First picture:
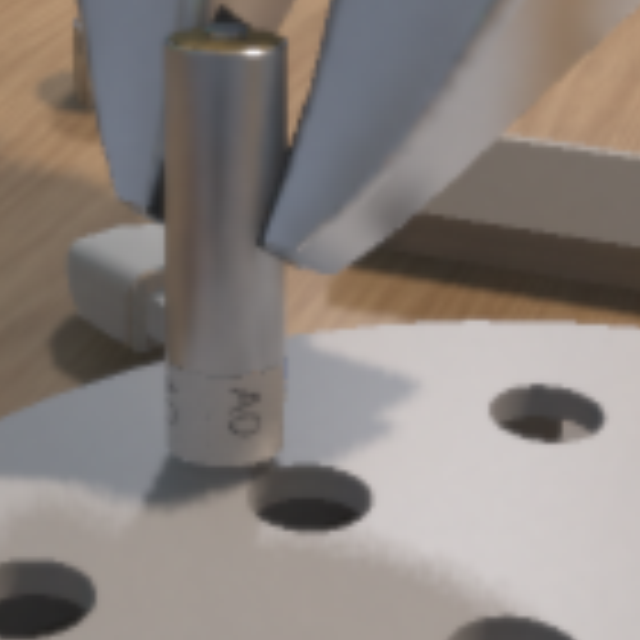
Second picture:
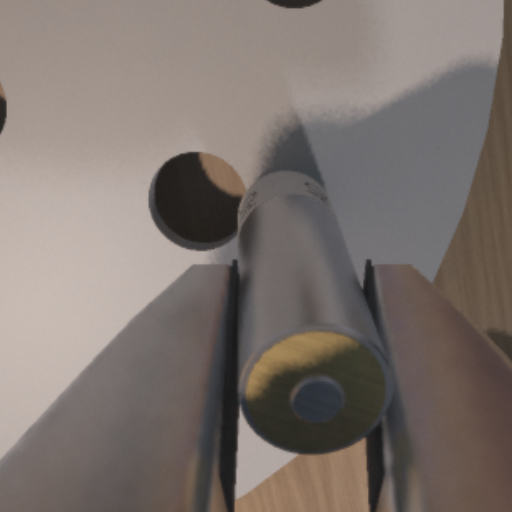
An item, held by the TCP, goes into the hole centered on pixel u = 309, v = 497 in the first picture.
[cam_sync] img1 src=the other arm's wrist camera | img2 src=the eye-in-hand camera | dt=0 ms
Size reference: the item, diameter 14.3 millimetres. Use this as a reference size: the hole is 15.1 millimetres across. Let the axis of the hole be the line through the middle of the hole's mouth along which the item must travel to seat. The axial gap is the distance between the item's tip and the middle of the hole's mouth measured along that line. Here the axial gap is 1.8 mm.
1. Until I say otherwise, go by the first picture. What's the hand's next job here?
Tilt the item's tail end 7.2° closer to the camera, pivoting on its tip. Shift the item 1.02 cm right and 0.86 cm closer to the camera. Then slide it straight in.
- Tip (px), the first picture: (225, 445)
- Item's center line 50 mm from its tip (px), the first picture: (225, 38)
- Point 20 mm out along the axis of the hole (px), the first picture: (314, 348)
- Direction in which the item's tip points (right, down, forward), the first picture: [-0.03, 0.93, 0.35]
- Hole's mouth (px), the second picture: (198, 202)
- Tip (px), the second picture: (285, 217)
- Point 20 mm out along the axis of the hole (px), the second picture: (178, 235)
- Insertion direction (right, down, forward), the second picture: [0.00, -0.38, 0.93]
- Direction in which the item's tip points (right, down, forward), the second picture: [-0.08, -0.47, 0.88]
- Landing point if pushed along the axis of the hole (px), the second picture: (285, 214)
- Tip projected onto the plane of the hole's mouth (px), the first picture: (225, 458)
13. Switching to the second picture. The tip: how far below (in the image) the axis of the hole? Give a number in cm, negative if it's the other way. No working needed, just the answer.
0.18
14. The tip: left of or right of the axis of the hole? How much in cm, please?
Right, 1.33 cm
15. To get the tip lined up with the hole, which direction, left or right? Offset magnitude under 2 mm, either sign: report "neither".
Left
